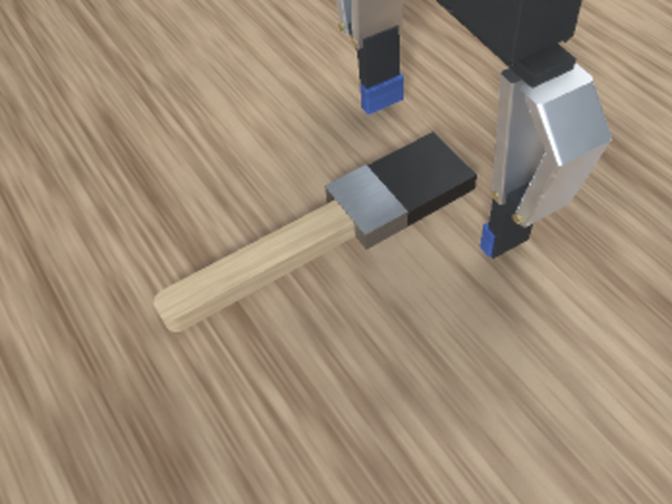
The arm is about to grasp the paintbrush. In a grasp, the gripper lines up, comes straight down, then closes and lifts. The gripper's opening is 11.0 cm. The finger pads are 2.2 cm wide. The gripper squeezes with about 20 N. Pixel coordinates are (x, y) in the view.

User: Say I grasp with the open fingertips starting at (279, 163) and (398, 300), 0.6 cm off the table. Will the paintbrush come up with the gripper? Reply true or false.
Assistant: true
